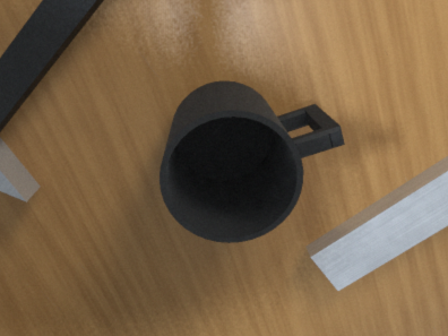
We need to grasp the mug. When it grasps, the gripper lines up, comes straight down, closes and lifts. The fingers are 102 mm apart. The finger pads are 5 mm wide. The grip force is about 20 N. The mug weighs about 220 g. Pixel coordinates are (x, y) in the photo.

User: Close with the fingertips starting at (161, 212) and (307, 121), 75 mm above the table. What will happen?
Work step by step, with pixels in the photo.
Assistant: Way in: clear.
The fingers overlap it by 15 mm from their tips.
Width at the pads: 79 mm
Once gripped, the pads press on it head-on.
Weight: about 220 g
Center of mass: (235, 147), 5 mm horizontally from the middle of where it's gripped
The pads can hold that.
Answer: It's held firmly, and lifts cleanly.
